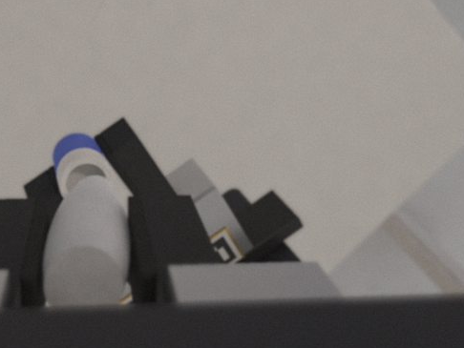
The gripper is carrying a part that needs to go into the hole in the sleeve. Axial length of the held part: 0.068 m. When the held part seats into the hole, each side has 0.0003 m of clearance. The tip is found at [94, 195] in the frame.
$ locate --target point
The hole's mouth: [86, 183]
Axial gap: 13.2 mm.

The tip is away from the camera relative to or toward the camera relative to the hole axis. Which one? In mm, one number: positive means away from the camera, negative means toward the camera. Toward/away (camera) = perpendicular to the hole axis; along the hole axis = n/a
-1.4
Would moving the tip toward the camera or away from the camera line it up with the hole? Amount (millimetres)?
away, 1.4 mm
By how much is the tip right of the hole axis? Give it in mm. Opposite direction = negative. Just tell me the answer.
0.8
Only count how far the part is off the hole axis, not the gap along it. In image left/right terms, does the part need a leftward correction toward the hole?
Yes
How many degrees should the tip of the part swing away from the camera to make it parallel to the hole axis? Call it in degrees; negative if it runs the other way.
-14
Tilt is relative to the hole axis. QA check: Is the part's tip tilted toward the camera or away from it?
The tip is tilted 14° away from the camera.
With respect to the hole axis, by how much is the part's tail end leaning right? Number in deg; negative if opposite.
-5
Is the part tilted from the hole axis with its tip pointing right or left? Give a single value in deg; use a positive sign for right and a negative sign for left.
5
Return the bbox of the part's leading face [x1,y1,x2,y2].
[74, 176, 114, 215]
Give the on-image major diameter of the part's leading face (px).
40 px
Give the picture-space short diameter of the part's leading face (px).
40 px
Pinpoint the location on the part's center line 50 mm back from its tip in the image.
[88, 249]
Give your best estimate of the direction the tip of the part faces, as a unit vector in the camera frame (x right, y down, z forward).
[-0.04, -0.01, 1.00]
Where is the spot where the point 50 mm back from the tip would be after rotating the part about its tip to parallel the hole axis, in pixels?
[137, 308]
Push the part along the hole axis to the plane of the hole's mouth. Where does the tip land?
[87, 177]
